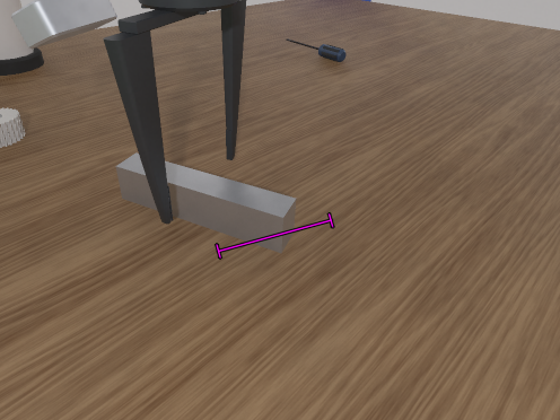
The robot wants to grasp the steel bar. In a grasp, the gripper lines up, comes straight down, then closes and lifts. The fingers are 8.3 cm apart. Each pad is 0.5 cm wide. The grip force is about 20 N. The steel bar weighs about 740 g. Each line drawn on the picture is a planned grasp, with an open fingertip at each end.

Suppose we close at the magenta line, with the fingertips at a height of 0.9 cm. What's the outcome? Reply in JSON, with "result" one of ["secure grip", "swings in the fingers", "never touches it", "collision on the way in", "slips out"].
{"result": "slips out"}
